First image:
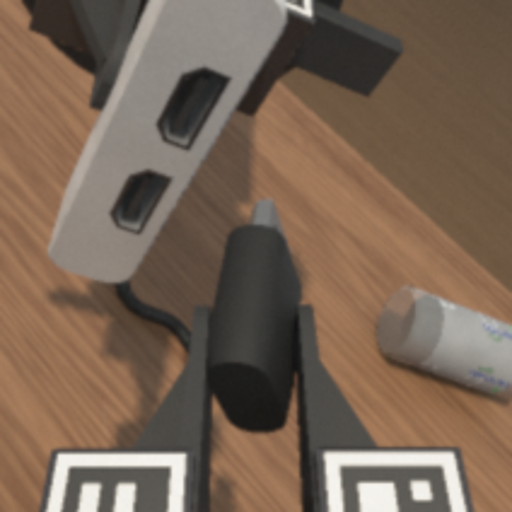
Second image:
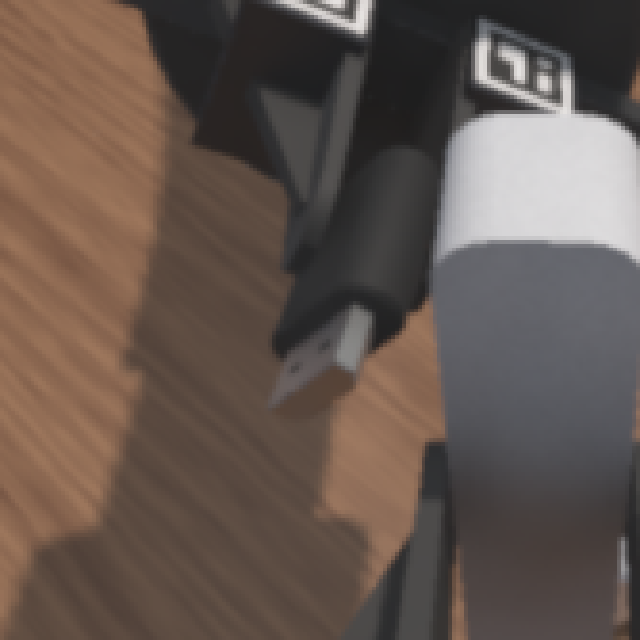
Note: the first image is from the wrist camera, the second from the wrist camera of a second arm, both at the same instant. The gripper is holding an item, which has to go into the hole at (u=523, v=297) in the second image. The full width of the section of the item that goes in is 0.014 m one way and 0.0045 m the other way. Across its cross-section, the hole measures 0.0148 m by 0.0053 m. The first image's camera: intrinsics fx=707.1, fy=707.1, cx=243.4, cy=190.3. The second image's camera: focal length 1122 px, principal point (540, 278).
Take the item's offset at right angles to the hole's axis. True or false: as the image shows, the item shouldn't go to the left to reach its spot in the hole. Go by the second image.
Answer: True
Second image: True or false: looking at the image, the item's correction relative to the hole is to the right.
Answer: True
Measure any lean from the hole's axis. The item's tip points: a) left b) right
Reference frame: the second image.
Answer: a
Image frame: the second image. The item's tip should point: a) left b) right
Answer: b
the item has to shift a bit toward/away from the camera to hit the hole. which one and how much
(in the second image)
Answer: toward, 21 mm
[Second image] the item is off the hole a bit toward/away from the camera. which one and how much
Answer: away, 21 mm
